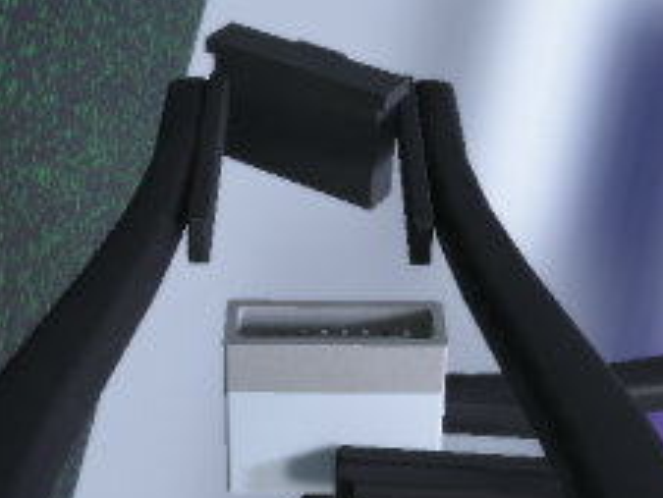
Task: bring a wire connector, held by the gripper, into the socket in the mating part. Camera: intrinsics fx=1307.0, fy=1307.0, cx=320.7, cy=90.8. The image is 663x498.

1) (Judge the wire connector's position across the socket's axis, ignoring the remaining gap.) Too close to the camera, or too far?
Too far.
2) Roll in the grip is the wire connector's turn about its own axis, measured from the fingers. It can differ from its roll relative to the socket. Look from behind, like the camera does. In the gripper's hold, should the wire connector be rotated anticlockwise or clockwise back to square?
It should be rotated anticlockwise by 32 degrees.
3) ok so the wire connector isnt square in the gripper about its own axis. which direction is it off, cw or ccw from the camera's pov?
cw
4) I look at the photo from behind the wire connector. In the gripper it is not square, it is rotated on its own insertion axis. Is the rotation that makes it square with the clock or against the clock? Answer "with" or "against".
against
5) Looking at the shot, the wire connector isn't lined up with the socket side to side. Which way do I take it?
Right
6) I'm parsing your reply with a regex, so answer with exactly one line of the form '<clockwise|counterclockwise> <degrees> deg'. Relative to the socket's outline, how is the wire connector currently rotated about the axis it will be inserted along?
clockwise 32 deg
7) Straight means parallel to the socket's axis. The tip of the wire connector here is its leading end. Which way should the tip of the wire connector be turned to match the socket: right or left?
Right
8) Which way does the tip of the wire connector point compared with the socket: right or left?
Left
